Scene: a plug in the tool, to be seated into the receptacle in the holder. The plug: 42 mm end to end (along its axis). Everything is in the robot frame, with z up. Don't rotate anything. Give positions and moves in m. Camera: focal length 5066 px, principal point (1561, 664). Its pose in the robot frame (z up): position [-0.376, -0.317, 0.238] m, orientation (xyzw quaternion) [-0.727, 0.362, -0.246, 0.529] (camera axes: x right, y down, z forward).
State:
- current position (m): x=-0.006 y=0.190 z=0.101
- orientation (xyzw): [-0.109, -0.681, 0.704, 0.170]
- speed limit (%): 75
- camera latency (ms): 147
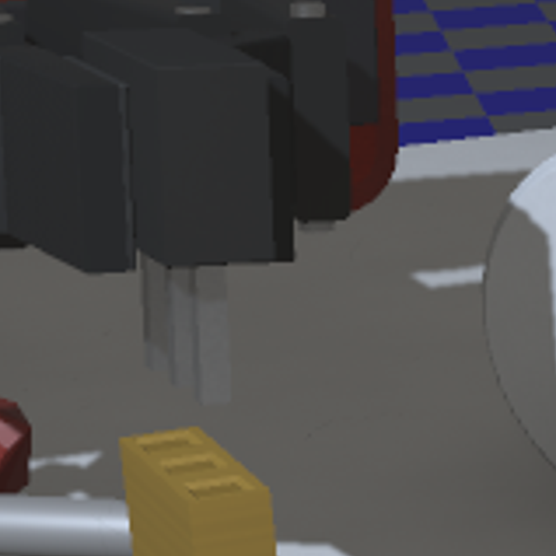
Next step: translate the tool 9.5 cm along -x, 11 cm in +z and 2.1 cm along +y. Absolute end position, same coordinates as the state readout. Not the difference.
x=-0.101 y=0.211 z=0.211
